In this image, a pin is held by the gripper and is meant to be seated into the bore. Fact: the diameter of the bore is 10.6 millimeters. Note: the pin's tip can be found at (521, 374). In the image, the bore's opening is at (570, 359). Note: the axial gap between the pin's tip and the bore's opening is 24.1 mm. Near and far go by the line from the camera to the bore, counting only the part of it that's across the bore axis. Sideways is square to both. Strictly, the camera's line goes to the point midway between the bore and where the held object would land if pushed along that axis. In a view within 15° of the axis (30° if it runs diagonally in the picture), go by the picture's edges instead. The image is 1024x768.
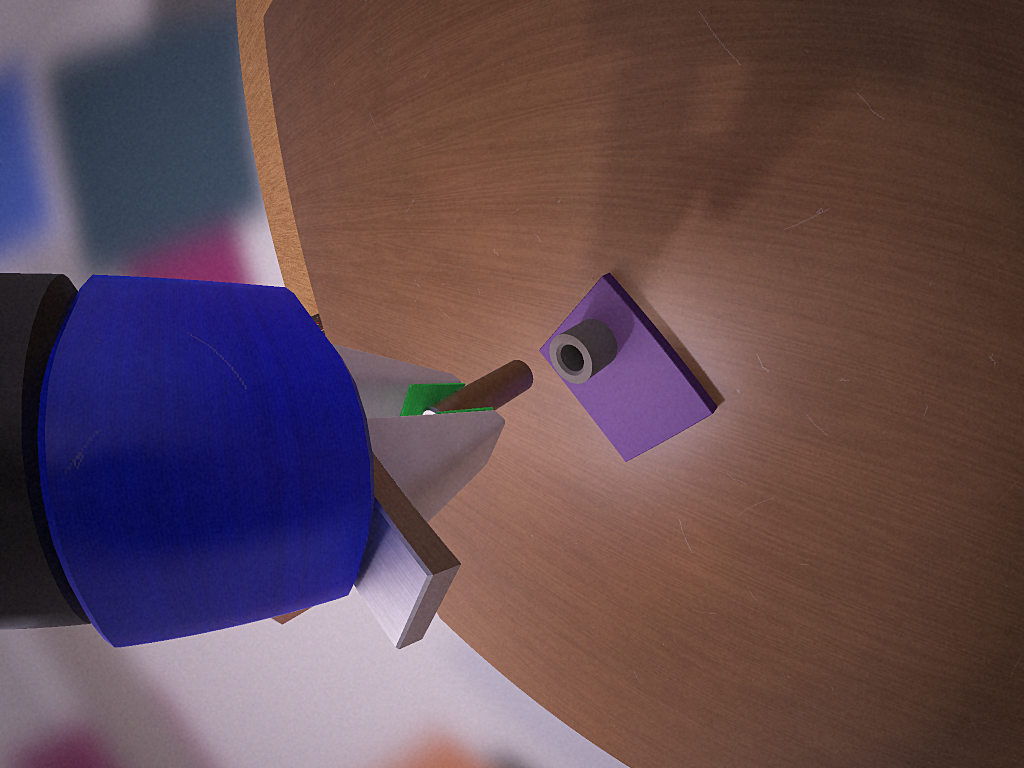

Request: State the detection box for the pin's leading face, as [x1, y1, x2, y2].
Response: [510, 361, 532, 386]
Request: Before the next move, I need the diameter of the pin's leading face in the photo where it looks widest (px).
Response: 27
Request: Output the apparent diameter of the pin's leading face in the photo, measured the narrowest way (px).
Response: 20
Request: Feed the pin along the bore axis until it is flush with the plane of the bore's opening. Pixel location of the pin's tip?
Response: (567, 346)
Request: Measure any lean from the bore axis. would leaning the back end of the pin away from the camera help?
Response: yes
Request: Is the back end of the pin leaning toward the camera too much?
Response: Yes
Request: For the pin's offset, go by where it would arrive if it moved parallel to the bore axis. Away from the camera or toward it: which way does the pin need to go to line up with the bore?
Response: away
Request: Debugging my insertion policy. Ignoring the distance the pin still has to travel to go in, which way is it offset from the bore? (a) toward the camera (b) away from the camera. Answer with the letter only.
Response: a
